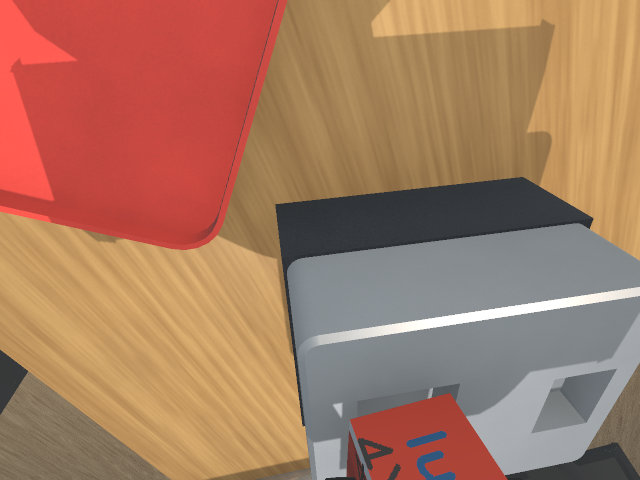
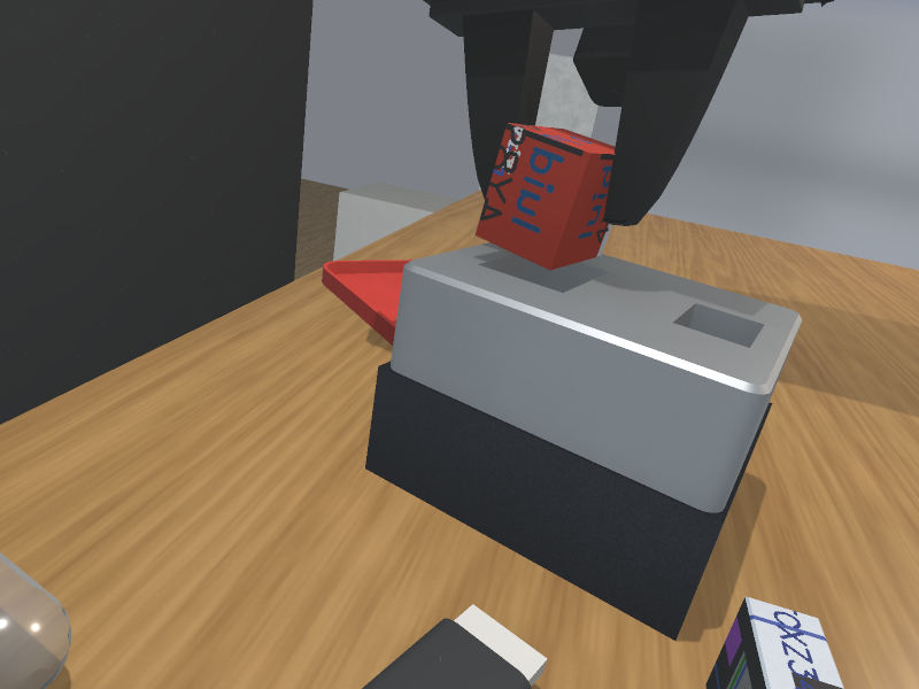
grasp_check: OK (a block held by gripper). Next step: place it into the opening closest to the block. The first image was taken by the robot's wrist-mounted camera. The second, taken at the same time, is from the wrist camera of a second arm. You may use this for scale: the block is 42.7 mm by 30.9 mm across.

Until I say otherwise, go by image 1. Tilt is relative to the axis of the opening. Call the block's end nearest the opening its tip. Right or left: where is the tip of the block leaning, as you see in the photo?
left
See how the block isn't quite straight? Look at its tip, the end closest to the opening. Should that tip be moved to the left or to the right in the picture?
Right
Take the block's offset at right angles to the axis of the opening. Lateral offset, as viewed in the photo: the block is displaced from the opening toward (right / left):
Left
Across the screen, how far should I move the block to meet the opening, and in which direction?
5 mm to the right
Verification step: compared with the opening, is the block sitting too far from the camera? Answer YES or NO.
NO
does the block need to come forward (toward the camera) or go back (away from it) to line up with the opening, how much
back, 5 mm
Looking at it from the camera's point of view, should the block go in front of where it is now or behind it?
behind
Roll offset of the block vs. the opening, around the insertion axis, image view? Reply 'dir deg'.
cw 3
